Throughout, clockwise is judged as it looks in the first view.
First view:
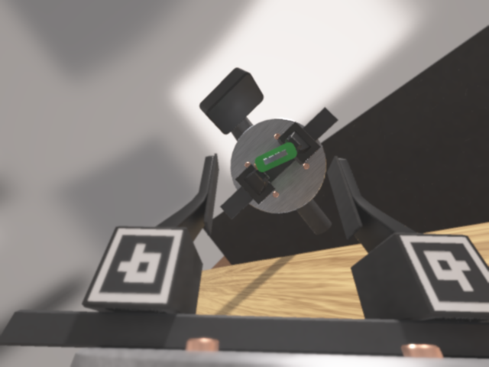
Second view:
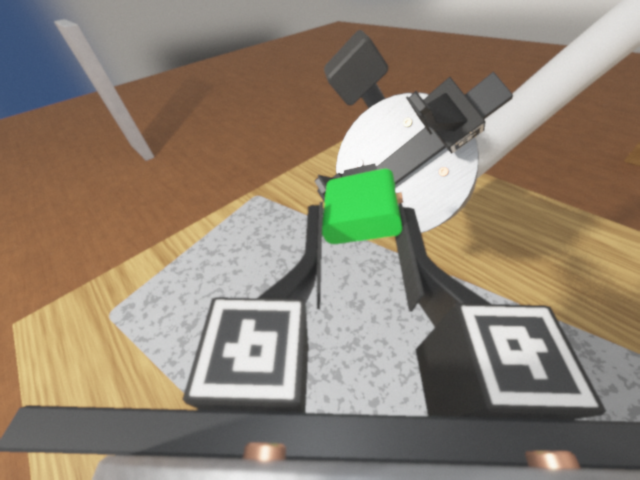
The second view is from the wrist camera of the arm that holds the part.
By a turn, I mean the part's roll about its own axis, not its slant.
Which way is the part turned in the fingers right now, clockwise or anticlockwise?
clockwise
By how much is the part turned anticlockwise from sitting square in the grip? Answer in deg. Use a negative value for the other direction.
-19
